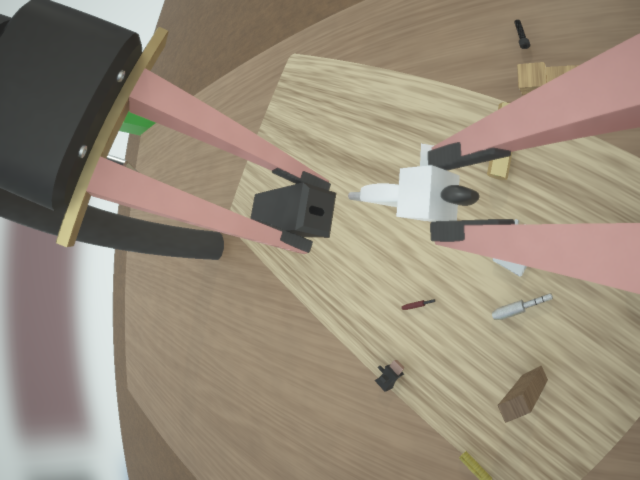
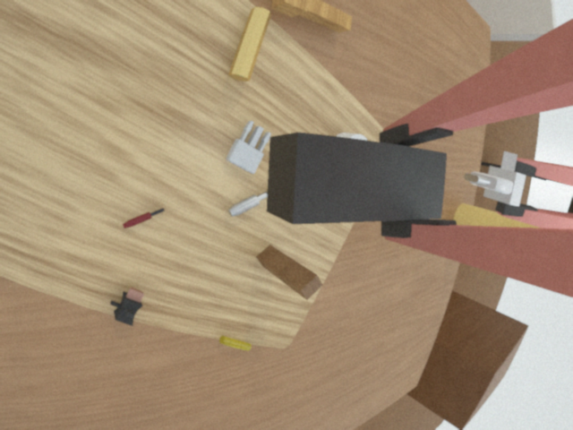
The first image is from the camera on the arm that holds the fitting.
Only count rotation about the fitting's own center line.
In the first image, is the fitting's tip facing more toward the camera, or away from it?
Away
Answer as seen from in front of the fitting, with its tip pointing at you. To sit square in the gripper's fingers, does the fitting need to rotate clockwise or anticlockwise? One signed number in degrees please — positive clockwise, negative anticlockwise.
5
